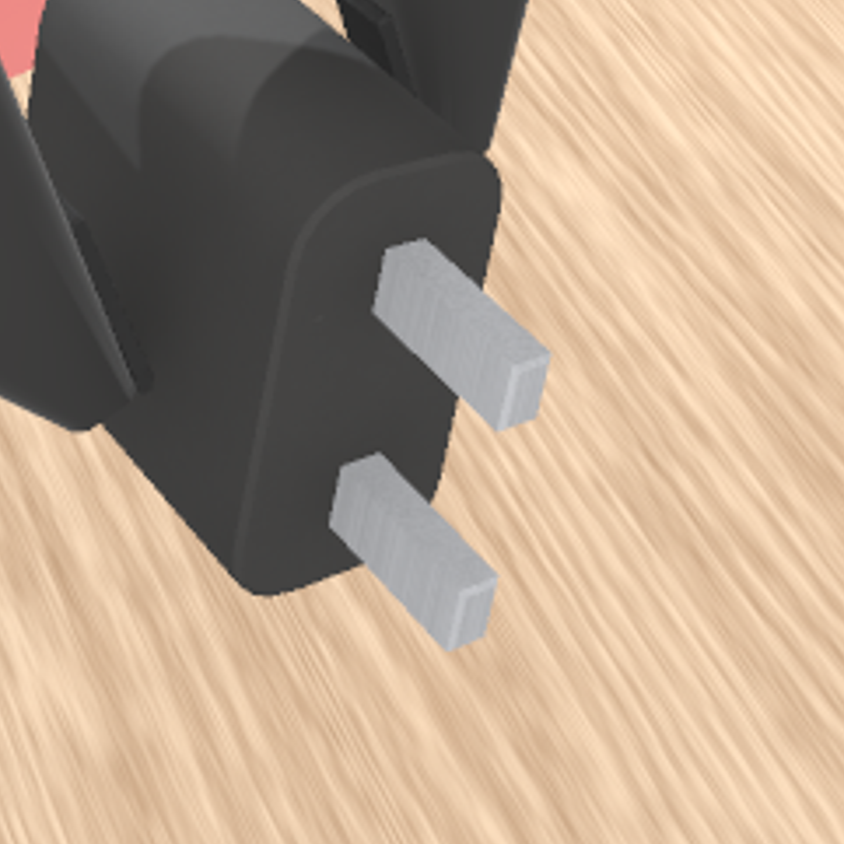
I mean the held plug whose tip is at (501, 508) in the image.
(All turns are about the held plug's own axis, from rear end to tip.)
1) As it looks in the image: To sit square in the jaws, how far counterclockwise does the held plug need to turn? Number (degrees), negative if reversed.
27

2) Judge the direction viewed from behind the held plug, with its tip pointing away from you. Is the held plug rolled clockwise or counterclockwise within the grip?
counterclockwise
